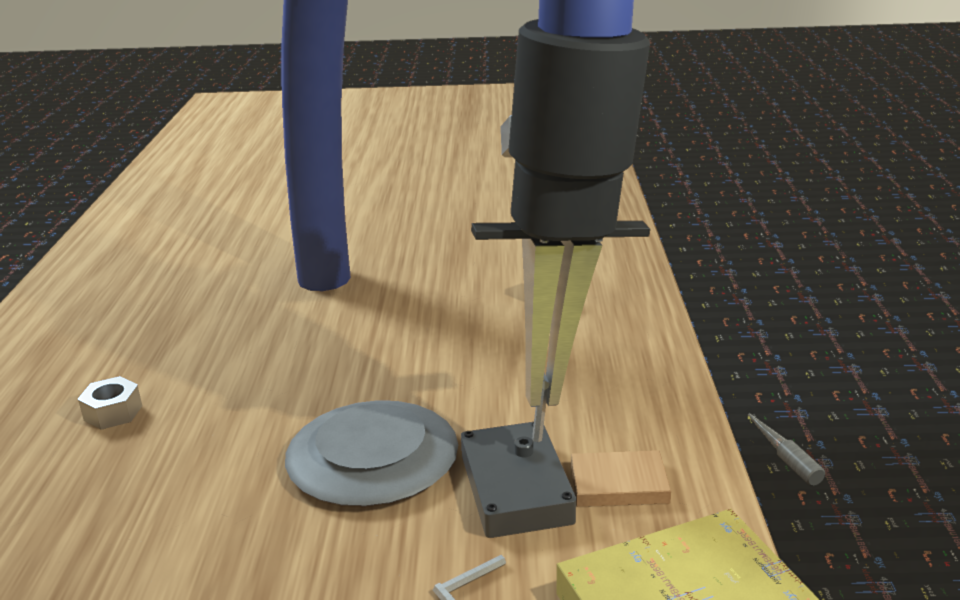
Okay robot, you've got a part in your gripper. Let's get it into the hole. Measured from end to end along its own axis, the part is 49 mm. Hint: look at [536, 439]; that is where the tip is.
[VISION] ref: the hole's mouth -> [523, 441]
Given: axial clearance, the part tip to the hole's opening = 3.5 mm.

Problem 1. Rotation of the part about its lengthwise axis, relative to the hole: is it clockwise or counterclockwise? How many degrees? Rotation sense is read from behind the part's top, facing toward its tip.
Unclear from this view: probably between 4° clockwise and 35° counterclockwise. I'd look again from closer, or from another side.
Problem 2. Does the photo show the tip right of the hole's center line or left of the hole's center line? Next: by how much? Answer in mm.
Right, 9.0 mm
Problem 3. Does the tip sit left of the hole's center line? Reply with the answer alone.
No
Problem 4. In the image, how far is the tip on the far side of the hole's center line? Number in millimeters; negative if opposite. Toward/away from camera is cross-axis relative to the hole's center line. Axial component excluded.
-2.8
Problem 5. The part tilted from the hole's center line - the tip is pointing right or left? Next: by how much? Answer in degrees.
Left, 6°
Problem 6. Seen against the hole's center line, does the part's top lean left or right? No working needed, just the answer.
Right
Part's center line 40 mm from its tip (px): [542, 390]
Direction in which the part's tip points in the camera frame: [-0.07, 0.89, 0.44]
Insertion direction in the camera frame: [0.03, 0.88, 0.47]
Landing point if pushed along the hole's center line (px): [536, 444]
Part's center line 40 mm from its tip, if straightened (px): [536, 390]
